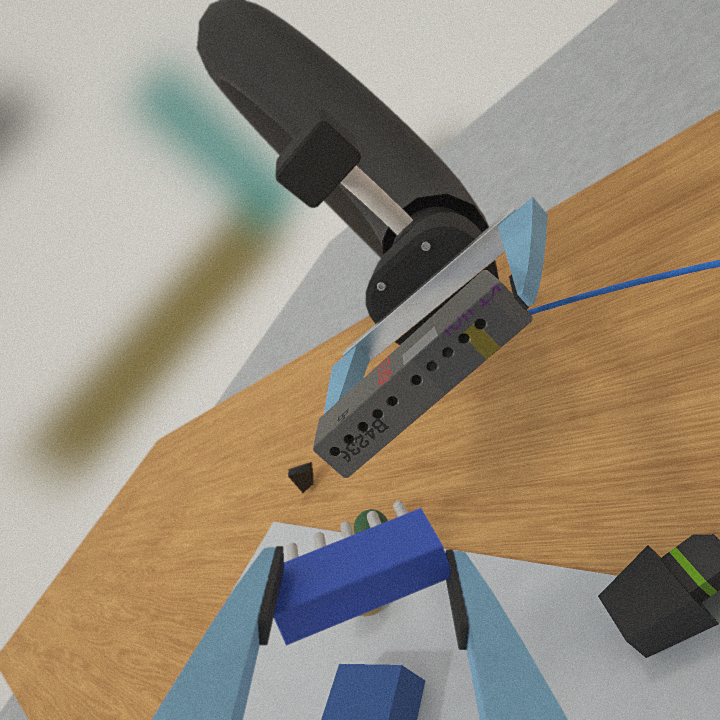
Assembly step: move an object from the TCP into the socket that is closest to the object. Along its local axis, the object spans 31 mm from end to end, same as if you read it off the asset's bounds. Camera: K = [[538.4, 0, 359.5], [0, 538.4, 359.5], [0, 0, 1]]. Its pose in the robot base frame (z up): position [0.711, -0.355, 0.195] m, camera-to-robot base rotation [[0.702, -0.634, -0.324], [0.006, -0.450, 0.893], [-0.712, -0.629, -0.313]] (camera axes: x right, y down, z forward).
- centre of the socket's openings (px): [363, 427]
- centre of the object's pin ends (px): [345, 526]
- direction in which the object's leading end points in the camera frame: [-0.17, -0.21, 0.96]
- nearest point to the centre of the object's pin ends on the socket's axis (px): [360, 531]

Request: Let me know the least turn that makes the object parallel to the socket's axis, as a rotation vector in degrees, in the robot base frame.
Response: [-3, -1, -12]

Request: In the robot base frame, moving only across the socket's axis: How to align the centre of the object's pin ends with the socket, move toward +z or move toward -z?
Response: -z

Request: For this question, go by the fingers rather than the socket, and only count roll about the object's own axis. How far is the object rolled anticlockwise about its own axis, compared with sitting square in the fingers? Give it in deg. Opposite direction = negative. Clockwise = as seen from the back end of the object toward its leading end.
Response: 19

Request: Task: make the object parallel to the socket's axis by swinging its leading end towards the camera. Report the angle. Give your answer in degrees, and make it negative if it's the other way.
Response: 8

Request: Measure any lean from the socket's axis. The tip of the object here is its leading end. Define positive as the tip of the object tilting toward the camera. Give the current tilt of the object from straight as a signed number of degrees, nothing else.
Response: -8

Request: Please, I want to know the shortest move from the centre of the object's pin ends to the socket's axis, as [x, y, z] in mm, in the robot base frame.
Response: [1.6, -0.3, -4.2]

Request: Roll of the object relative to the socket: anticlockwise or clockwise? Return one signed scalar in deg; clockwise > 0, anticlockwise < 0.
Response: 27

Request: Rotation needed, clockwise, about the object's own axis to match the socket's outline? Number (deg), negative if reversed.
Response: -27

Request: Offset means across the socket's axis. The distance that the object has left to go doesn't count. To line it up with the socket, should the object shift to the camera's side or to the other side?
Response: the other side

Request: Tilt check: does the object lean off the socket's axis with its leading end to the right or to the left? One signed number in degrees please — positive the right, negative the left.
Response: -10

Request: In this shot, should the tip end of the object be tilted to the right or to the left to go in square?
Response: It should be tilted to the right.
